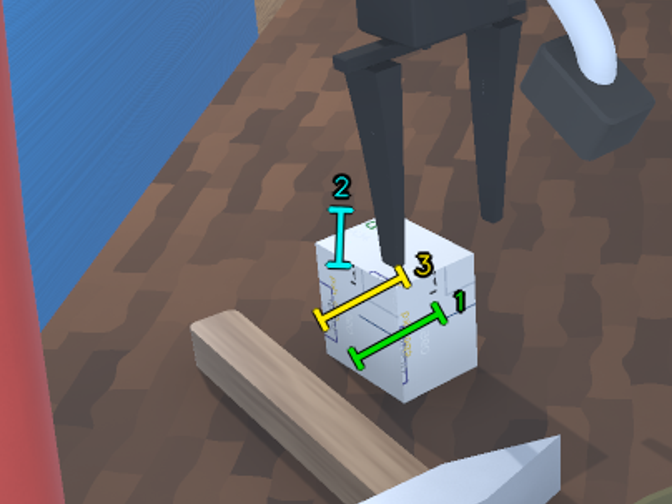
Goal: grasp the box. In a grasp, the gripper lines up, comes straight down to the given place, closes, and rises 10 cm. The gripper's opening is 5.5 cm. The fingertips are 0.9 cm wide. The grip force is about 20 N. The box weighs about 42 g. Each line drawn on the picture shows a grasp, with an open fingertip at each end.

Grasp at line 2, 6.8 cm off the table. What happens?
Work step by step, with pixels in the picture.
Open fingertips: [340, 209] and [338, 265]
Way in: clear.
Between the pads: nothing. They close 0.6 cm short of it.
Answer: The fingers miss it, and close on air.
